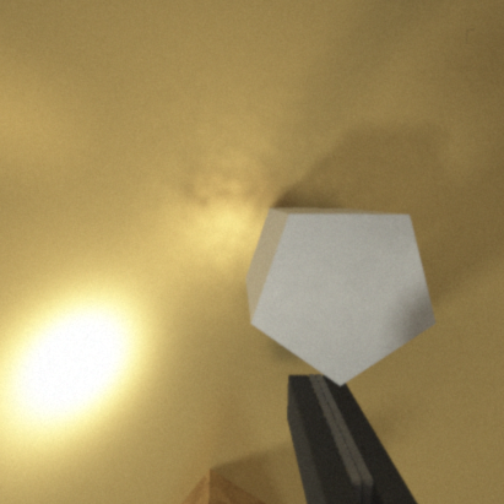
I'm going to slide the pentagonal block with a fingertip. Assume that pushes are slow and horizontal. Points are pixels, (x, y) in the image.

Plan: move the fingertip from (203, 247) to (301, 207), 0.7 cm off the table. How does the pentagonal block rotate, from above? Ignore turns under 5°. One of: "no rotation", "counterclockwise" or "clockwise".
clockwise
